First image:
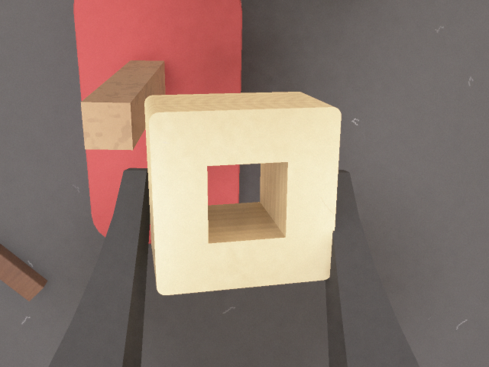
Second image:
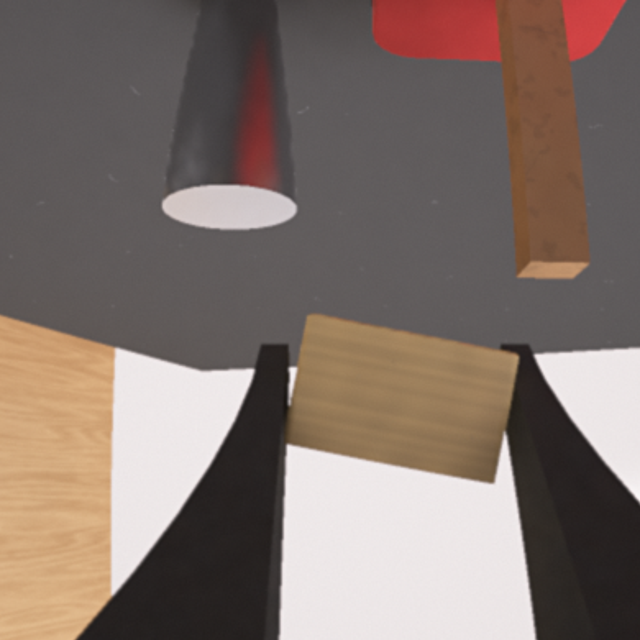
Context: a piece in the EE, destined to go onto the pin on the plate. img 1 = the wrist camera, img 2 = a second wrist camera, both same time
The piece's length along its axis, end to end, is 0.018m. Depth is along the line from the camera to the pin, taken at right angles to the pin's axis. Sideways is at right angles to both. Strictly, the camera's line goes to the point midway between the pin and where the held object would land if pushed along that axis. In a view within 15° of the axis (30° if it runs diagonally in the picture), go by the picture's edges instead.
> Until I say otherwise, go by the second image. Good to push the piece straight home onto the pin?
Not yet. Swing the piece's tail end 11.9° right, pivoting on its leading end. Move the piece 23.2 mm right and 9.4 mm farther from the camera. Then slide it straight on.
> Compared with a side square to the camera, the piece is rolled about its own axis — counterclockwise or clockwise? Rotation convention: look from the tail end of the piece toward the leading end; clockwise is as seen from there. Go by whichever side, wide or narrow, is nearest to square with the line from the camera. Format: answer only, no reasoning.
Clockwise
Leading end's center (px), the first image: (227, 172)
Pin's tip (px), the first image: (107, 126)
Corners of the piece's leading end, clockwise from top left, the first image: (143, 95), (305, 91), (299, 238), (151, 250)
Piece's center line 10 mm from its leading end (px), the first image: (238, 188)
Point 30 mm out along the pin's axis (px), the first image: (63, 179)
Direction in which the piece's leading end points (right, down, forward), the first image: [-0.21, -0.29, 0.93]
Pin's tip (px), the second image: (552, 270)
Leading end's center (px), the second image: (406, 343)
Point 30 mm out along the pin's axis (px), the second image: (560, 457)
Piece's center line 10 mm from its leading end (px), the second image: (393, 409)
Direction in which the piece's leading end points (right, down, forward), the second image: [0.20, -0.97, 0.10]
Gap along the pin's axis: 12.8 mm
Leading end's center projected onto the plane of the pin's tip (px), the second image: (404, 260)
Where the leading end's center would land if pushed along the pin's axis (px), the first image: (228, 150)
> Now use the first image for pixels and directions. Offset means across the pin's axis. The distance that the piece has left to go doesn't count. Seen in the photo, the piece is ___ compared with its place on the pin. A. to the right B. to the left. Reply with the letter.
A
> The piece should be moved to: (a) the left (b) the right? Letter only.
a
